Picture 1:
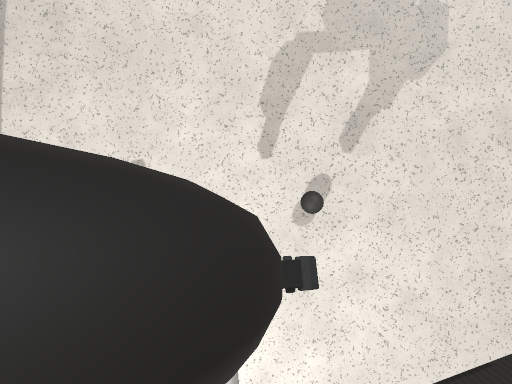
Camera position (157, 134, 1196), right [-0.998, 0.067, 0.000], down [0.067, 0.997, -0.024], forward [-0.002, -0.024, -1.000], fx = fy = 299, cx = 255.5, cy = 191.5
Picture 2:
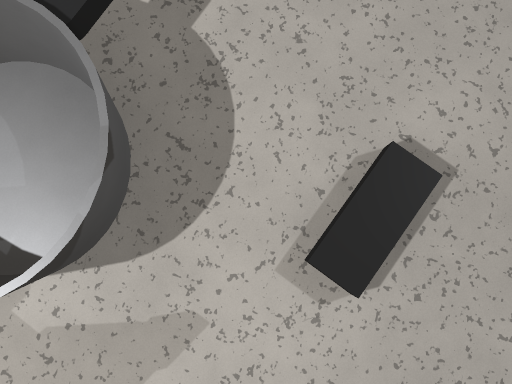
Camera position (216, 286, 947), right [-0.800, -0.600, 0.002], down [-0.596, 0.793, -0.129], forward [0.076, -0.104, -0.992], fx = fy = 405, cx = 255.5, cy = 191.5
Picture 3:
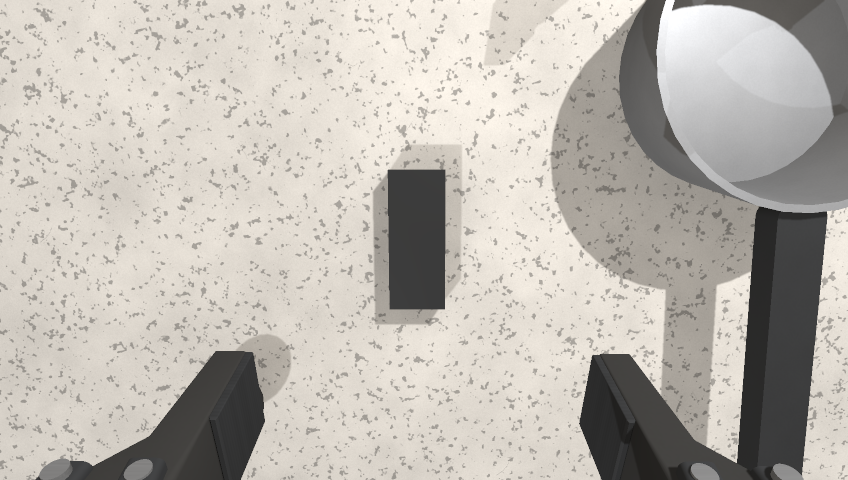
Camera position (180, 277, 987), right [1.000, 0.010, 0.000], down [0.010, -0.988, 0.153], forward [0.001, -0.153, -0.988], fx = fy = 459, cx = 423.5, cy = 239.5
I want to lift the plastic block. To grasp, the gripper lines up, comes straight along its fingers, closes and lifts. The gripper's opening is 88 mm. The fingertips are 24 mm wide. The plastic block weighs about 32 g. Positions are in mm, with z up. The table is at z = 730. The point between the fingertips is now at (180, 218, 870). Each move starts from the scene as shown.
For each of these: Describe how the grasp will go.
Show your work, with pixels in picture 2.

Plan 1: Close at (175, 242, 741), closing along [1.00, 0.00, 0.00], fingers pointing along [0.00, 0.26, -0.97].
Open fingertips: (302, 173) and (445, 277)
Their height above the table: 11 mm
Way in: clear.
The fingers overlap it by 8 mm from their tips.
Width at the pads: 29 mm
Once gripped, the pads press on it head-on.
Weight: about 32 g
Center of mass: (371, 218)
The pads can hold that.
Answer: It's held firmly, and lifts cleanly.

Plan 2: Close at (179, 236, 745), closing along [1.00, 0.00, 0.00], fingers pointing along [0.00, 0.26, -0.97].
Open fingertips: (304, 157) and (449, 262)
Their height above the table: 15 mm
Way in: clear.
The fingers overlap it by 3 mm from their tips.
Width at the pads: 29 mm
Once gripped, the pads press on it head-on.
Weight: about 32 g
Center of mass: (371, 218)
The pads can hold that.
Answer: It's held firmly, and lifts cleanly.

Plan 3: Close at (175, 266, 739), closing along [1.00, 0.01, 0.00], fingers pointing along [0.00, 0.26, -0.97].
Open fingertips: (273, 210) and (416, 315)
Their height above the table: 9 mm
Way in: clear.
The fingers overlap it by 10 mm from their tips.
Width at the pads: 29 mm
Once gripped, the pads press on it head-on.
Weight: about 32 g
Center of mass: (371, 218)
The pads can hold that.
Answer: It's held firmly, and lifts cleanly.
